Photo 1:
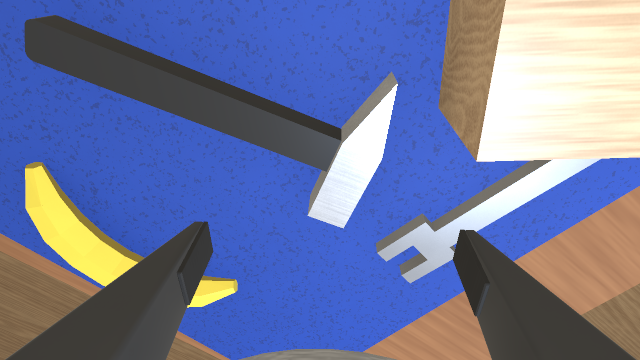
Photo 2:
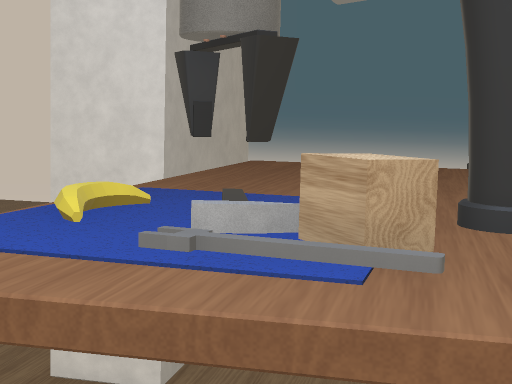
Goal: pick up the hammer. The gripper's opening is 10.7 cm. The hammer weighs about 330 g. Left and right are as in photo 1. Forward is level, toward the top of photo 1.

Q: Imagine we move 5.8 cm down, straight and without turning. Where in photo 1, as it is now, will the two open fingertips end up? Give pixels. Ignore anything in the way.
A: (241, 172) and (427, 177)

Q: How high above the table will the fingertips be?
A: 1.5 cm

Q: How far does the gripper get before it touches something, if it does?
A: All the way

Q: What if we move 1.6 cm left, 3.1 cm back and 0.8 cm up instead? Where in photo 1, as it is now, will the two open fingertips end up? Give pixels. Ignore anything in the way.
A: (181, 298) and (412, 307)

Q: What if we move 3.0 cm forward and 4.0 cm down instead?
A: (226, 136) and (444, 141)
